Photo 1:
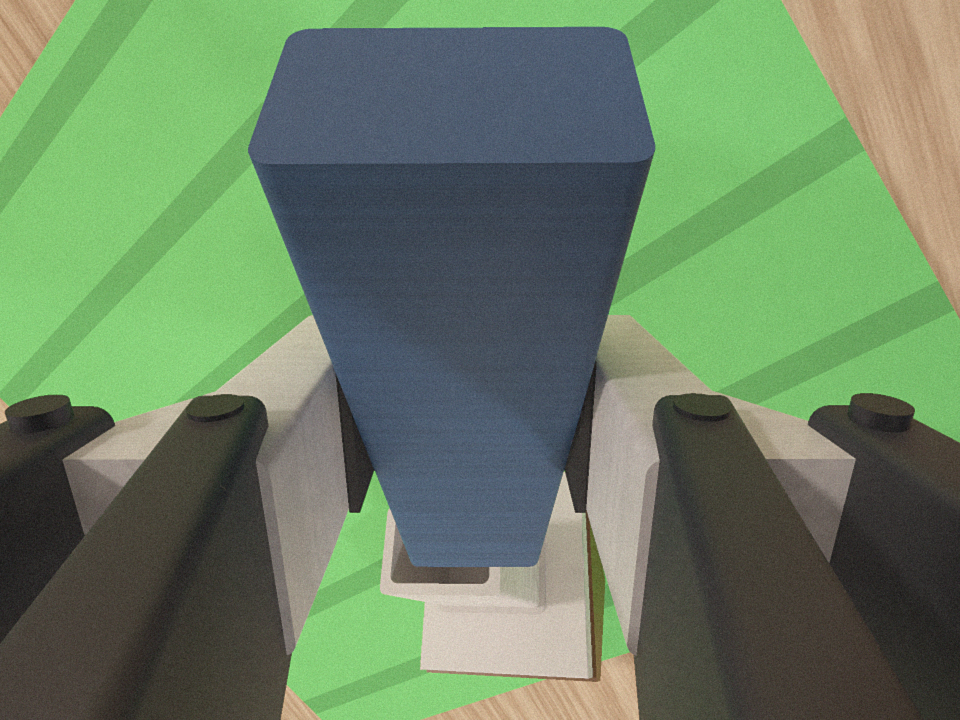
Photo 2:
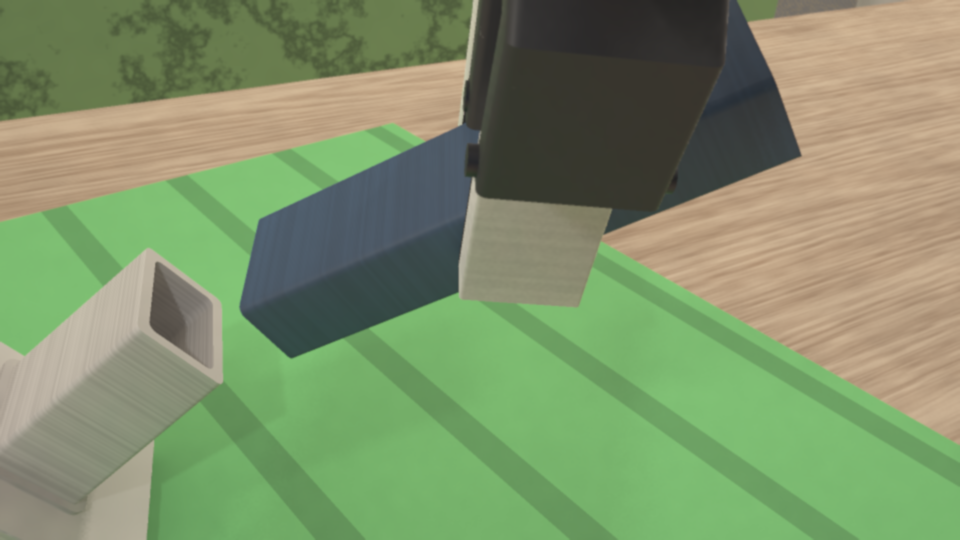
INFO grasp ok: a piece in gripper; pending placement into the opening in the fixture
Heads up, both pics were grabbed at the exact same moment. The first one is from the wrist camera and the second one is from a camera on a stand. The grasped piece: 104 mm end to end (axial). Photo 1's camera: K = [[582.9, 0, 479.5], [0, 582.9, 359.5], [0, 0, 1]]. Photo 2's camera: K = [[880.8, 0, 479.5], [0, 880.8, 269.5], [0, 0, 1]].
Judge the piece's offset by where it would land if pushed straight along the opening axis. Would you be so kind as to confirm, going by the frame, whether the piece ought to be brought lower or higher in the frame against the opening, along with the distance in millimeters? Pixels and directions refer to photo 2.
Higher, 8.6 mm
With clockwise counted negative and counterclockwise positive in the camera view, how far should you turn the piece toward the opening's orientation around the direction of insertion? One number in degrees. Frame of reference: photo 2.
-3°
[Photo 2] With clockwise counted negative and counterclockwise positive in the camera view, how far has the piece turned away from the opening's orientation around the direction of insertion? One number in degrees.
+3°
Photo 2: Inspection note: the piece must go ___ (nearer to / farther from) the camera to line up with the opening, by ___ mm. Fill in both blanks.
Farther from, 16.6 mm
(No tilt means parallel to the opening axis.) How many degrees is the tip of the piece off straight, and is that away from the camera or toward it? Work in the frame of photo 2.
12°, away from the camera
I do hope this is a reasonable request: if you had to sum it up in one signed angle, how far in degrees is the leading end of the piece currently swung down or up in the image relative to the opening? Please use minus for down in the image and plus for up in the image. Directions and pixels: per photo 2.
+14°
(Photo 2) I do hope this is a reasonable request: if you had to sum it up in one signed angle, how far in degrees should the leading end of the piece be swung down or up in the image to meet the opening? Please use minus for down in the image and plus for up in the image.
-14°
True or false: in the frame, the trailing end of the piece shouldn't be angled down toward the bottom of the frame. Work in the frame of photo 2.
True
